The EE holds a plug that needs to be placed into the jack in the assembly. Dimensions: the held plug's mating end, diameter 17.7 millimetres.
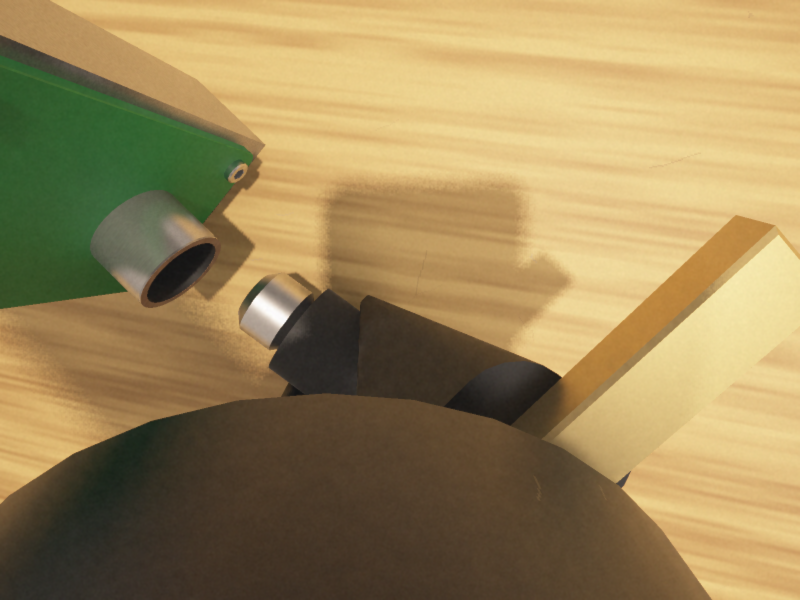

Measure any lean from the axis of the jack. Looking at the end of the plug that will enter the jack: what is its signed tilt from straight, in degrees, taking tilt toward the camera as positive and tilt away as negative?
2°
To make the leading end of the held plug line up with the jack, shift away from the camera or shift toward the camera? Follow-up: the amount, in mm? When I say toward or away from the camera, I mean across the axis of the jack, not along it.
toward, 14 mm
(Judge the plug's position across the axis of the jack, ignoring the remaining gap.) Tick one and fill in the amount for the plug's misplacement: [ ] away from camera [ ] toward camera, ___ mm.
Away from camera, 14 mm
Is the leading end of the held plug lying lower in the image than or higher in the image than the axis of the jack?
higher
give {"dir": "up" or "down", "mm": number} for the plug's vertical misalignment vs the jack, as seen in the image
{"dir": "up", "mm": 8}
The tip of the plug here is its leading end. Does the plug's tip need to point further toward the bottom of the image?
No
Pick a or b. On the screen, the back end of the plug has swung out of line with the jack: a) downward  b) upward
b
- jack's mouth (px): (182, 273)
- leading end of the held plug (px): (254, 294)
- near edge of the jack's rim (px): (169, 262)
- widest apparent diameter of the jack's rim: 85 px
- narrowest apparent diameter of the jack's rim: 31 px
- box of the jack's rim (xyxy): [147, 243, 215, 302]
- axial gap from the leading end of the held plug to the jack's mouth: 11 mm
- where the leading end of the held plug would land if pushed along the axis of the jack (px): (224, 265)
